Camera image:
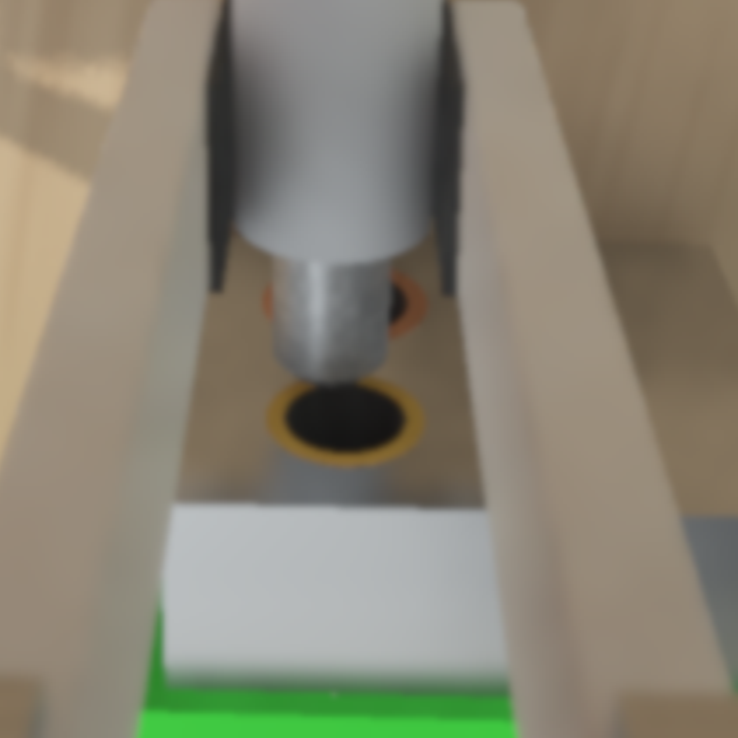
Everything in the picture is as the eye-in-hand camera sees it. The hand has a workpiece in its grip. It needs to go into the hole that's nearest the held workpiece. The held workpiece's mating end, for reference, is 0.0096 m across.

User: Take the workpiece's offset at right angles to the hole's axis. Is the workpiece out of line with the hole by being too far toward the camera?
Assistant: No

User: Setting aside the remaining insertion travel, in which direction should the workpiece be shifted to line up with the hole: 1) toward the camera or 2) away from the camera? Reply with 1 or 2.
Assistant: 1

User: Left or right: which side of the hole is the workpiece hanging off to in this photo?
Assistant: left

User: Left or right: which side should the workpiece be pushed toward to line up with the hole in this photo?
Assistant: right
